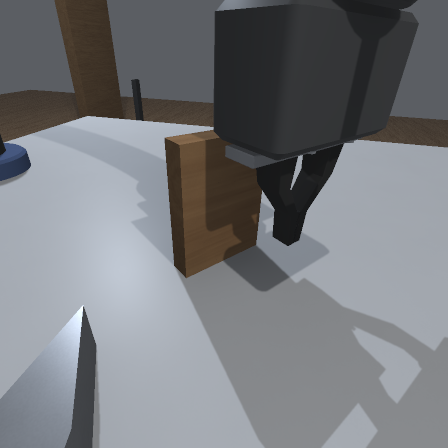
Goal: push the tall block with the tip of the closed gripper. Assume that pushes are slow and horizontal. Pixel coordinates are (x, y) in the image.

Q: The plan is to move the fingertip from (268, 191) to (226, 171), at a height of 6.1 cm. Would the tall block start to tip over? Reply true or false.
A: true
